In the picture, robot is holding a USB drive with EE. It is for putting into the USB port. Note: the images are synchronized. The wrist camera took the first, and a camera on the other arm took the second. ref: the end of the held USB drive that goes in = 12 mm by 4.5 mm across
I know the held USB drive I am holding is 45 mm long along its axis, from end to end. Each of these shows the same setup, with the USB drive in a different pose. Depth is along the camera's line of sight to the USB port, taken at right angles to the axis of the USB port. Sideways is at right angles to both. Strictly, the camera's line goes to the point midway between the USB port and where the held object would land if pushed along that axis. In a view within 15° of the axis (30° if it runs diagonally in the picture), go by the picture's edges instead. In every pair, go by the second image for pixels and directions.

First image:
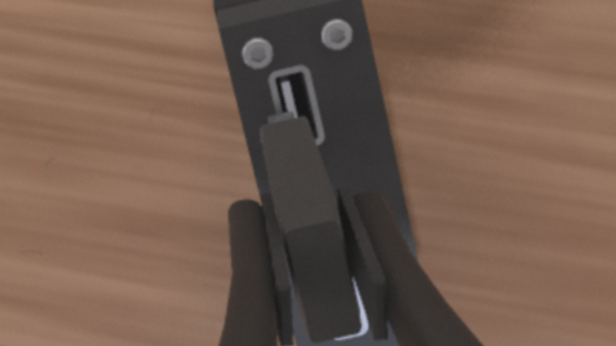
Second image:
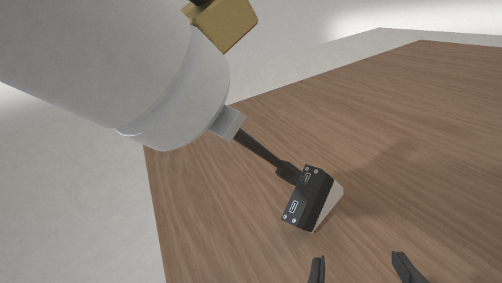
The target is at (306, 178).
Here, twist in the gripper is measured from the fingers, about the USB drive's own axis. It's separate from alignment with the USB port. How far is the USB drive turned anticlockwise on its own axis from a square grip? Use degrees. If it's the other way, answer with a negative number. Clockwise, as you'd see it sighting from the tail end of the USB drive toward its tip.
10
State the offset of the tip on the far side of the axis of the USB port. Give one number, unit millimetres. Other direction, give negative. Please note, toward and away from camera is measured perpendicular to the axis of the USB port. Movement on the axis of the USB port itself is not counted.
2
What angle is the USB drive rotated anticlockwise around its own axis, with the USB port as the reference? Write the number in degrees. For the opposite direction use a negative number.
0
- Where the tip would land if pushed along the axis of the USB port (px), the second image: (302, 182)

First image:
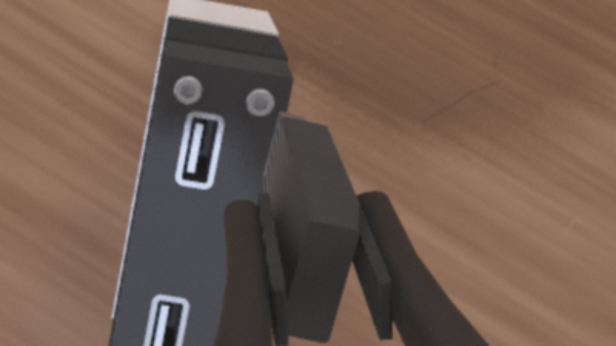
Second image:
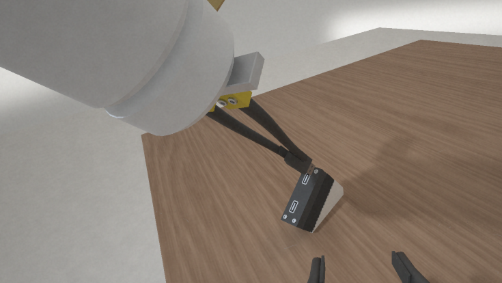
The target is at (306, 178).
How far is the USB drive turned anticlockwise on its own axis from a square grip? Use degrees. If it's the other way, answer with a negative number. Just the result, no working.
-17
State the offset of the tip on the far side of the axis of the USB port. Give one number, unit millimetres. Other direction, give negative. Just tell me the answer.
-10
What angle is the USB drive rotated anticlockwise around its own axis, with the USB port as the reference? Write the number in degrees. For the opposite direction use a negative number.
-3
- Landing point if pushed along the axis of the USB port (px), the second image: (317, 175)
